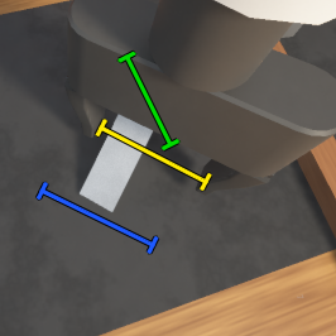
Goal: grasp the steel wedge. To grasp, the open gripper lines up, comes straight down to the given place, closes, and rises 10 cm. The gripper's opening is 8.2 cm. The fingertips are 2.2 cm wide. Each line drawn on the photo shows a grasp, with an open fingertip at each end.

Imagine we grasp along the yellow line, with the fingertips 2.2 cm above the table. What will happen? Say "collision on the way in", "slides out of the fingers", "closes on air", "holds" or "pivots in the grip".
holds
